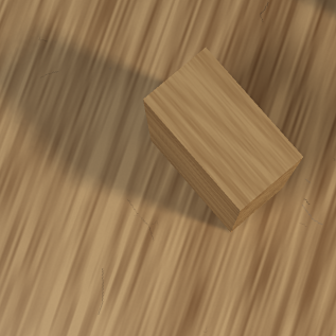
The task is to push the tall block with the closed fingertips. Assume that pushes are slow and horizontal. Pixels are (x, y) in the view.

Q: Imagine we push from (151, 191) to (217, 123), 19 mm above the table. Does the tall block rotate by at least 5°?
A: Yes.
